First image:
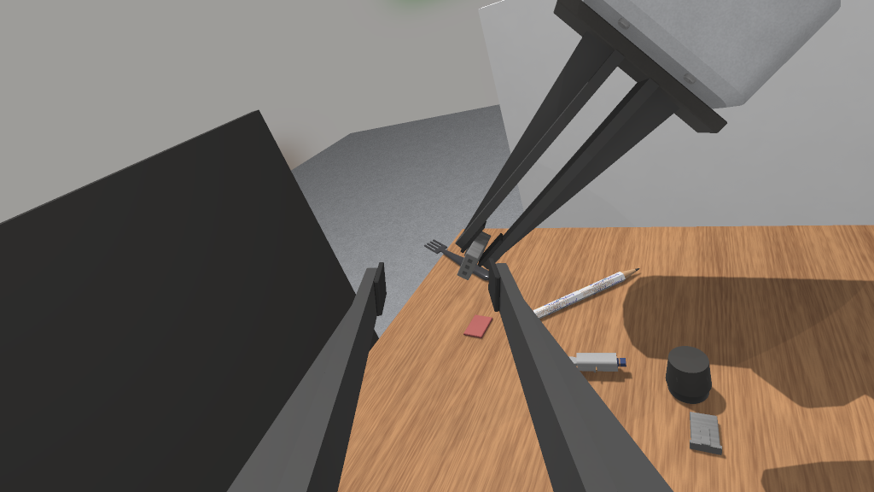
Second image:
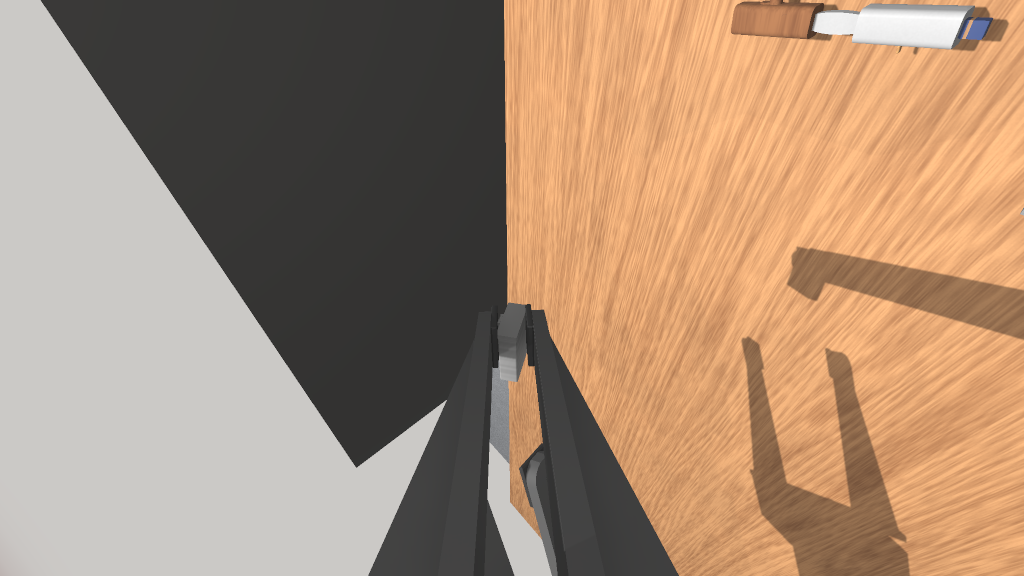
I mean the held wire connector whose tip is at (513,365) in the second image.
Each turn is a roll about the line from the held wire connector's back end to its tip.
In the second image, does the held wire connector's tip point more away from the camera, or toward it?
away

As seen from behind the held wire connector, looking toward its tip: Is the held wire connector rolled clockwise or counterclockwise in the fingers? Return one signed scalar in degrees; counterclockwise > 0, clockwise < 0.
-16

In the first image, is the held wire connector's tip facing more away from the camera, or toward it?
toward

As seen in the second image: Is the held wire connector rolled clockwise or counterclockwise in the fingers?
clockwise
